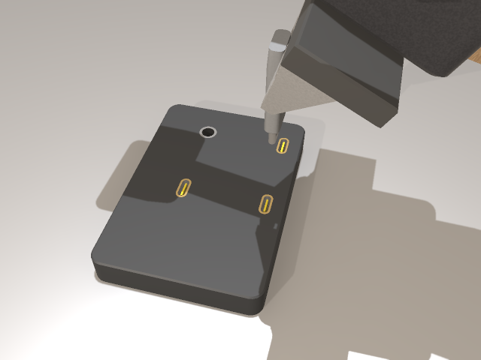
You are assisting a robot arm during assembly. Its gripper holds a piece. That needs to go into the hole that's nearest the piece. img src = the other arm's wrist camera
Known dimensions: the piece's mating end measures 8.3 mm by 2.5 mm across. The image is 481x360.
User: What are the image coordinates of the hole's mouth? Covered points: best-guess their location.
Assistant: [265, 204]
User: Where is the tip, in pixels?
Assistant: [273, 136]
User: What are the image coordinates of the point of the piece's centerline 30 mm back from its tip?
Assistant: [278, 67]
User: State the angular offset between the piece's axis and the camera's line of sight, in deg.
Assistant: 44 deg
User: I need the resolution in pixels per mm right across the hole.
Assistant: 2.5
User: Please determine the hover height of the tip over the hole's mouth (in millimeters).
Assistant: 37.8 mm
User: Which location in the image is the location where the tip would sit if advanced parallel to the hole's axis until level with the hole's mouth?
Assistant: [268, 206]
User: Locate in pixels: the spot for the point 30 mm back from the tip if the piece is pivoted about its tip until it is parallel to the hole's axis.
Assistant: [279, 63]
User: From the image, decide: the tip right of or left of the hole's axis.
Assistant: right
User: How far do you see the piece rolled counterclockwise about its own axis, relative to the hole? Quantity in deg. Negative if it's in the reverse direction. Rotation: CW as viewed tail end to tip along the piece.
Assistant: -1
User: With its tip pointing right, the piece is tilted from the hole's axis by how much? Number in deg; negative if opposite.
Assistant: 1
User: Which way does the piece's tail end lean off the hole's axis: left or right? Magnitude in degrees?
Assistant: left, 1 deg
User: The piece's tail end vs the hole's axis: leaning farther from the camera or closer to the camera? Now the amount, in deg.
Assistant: closer, 4 deg
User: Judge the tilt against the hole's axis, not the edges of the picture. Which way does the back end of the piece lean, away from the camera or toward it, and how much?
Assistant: Toward the camera, 4 degrees.
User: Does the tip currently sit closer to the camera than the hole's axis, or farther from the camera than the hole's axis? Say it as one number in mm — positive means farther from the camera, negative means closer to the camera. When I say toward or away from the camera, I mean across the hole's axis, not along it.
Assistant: -0.9
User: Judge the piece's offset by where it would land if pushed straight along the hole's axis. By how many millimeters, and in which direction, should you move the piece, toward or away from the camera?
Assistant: 0.9 mm away from the camera
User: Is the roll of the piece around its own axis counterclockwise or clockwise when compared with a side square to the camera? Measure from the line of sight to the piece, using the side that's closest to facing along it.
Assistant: clockwise
